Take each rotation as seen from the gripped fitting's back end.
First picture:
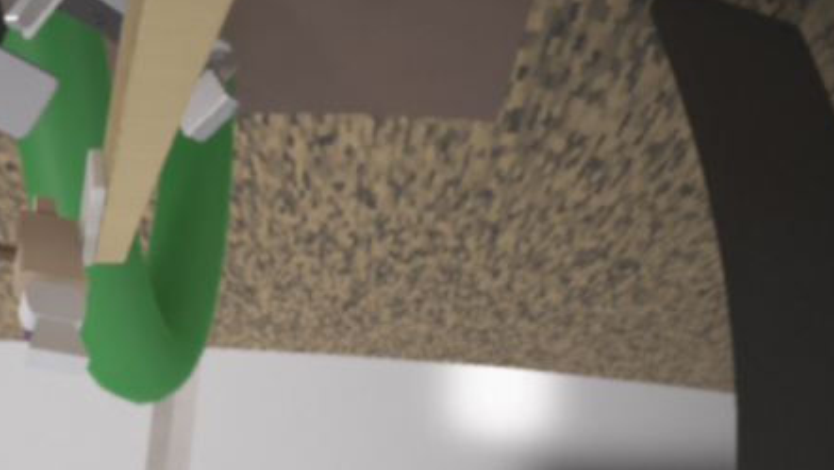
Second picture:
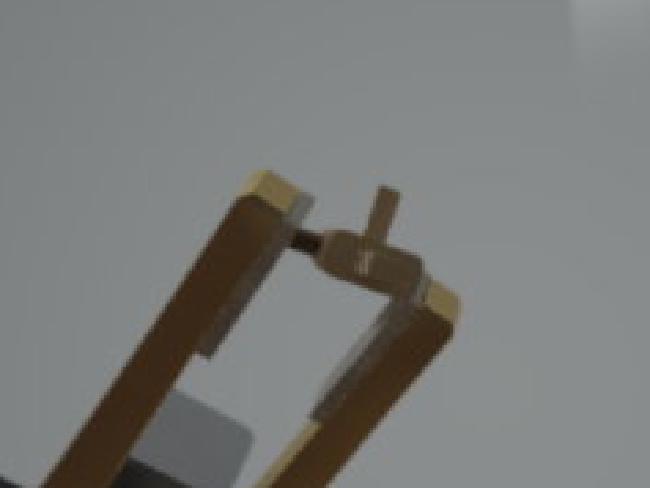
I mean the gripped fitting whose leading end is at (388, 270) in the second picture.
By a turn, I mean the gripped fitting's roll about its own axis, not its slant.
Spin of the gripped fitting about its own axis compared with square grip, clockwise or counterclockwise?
clockwise

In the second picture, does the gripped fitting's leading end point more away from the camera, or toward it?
toward

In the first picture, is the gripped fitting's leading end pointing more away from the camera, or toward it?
away
